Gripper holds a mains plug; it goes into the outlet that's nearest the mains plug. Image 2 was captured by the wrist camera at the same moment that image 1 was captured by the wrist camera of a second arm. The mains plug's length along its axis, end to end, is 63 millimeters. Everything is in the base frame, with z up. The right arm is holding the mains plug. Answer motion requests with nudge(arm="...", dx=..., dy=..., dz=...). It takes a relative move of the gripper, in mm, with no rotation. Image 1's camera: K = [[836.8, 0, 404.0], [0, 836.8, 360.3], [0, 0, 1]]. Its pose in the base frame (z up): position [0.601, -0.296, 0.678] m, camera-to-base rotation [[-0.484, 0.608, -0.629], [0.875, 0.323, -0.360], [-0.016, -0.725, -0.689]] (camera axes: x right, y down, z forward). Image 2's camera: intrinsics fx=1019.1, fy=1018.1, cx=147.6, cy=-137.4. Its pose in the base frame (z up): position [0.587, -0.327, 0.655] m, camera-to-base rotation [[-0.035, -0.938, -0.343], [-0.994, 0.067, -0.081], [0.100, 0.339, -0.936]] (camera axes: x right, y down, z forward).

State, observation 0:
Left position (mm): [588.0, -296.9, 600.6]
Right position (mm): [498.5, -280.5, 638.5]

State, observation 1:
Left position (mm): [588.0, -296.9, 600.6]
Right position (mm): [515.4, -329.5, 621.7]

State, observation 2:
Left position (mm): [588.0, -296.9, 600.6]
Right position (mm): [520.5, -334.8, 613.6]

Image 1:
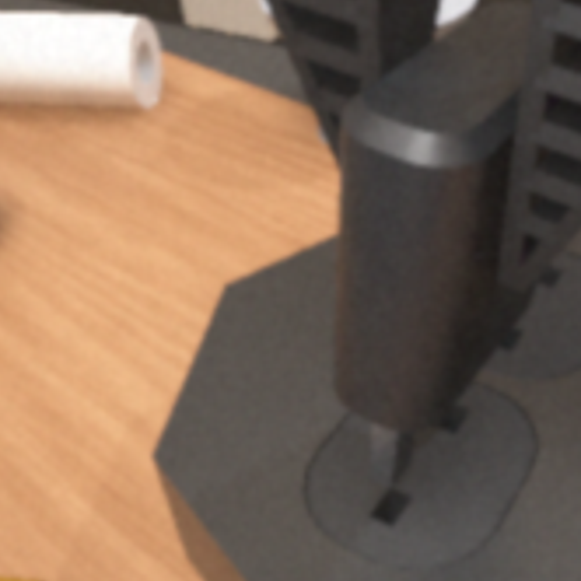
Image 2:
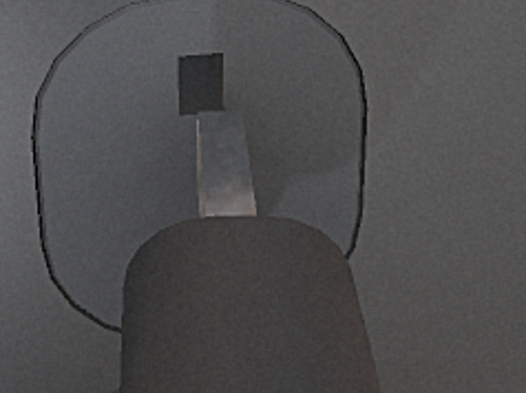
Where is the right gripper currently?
[520.5, -334.8, 613.6]

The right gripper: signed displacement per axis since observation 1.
[5.1, -5.3, -8.1]

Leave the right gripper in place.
nudge(arm="right", dx=0.0, dy=0.0, dz=0.0)

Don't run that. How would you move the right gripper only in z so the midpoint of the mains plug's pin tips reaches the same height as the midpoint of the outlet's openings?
nudge(arm="right", dx=0.0, dy=0.0, dz=-7.2)
